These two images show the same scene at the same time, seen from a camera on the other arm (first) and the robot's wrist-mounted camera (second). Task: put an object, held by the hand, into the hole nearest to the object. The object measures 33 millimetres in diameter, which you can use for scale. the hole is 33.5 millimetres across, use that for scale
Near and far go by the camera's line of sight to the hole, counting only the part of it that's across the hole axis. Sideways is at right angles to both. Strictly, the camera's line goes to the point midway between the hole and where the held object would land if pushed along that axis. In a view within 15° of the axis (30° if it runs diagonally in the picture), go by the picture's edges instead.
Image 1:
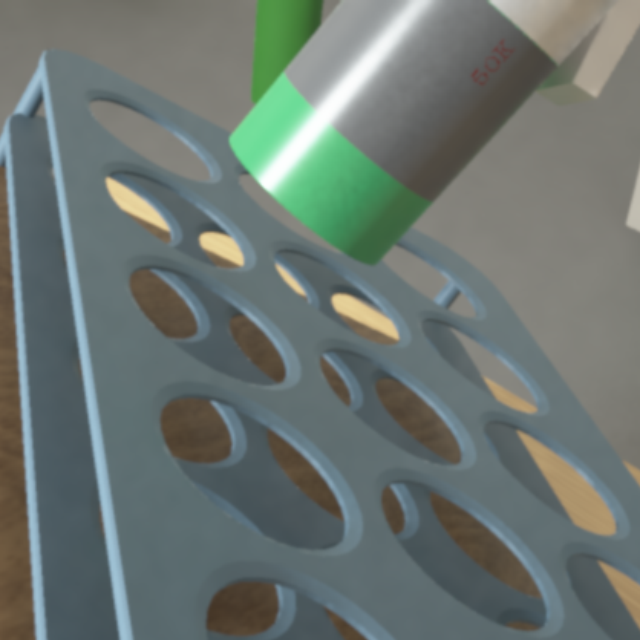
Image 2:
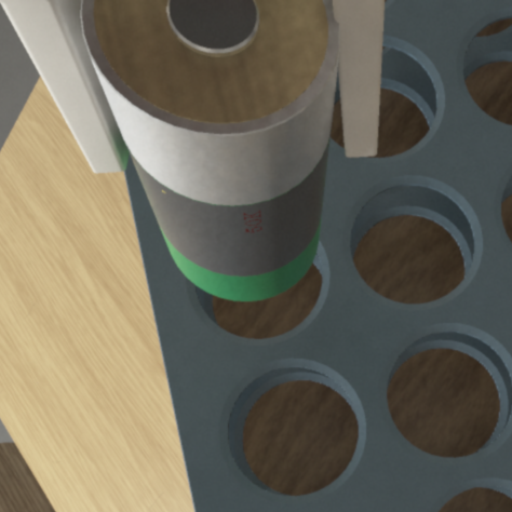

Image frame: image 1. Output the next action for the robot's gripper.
Swing the object's rear end 7 degrees to the left and 5 degrees toward the viewer, pivoting on its tip. Move the object 1.4 mm to the left and 1.2 mm toward the viewer. Then slide it straight in.
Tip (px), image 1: (303, 201)
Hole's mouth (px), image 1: (213, 319)
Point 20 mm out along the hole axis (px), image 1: (273, 230)
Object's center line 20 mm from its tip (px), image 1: (382, 109)
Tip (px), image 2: (244, 230)
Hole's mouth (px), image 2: (258, 275)
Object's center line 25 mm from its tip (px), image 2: (235, 169)
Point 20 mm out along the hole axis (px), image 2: (242, 246)
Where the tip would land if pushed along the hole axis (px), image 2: (264, 272)
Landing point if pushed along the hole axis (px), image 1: (220, 322)
